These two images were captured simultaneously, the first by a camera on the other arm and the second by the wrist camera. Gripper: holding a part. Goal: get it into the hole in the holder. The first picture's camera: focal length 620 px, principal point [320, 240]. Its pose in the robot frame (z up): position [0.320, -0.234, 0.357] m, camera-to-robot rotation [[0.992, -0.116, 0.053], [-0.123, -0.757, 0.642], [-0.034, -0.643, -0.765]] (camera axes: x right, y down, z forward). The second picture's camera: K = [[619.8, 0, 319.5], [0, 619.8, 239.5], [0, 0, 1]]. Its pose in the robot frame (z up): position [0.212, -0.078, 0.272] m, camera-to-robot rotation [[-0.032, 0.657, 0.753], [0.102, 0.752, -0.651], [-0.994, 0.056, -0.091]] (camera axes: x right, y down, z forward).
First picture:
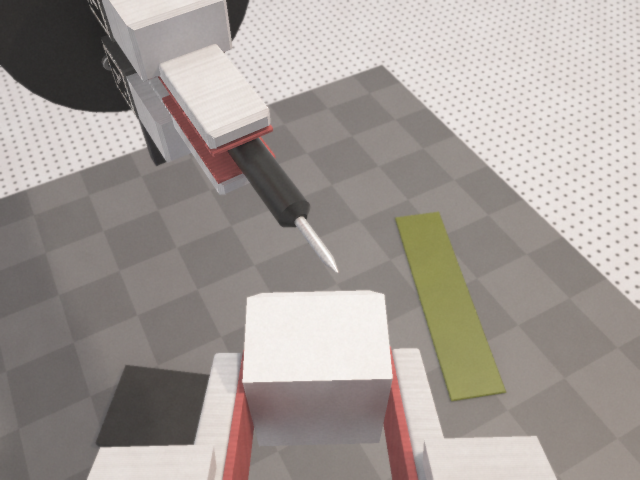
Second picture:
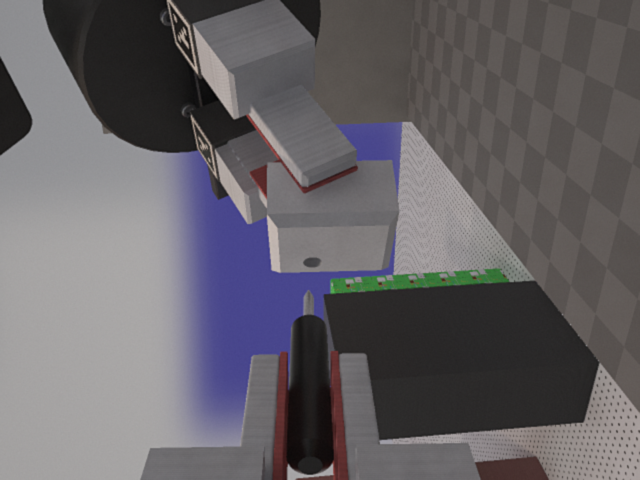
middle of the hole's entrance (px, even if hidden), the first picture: [343, 313]
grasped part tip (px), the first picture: [338, 273]
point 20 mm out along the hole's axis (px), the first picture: [339, 228]
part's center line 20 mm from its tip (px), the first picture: [286, 203]
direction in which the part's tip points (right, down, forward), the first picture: [0.52, 0.70, -0.50]
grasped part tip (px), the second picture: [308, 290]
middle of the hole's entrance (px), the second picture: [312, 262]
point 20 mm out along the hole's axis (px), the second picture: [315, 337]
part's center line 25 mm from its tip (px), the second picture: [309, 353]
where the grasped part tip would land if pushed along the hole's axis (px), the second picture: [307, 261]
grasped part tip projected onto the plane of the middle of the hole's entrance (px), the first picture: [340, 310]
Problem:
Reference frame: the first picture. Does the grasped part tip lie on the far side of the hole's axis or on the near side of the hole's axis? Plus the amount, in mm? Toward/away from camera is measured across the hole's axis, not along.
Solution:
near side, 1.2 mm
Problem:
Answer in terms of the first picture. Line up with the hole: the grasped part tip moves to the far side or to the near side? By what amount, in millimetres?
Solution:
far side, 1.2 mm
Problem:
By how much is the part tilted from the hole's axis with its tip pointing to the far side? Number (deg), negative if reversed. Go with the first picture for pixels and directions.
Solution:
+3
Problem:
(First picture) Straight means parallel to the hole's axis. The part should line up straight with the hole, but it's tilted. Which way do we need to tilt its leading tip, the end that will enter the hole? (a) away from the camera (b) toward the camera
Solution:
b
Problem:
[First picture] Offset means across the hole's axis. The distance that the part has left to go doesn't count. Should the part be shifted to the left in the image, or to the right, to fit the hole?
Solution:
It should be shifted to the right.
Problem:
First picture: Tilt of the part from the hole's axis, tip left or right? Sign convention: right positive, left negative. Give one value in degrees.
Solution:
+30
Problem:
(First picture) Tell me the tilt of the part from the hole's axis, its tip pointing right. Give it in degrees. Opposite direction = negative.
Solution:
+30
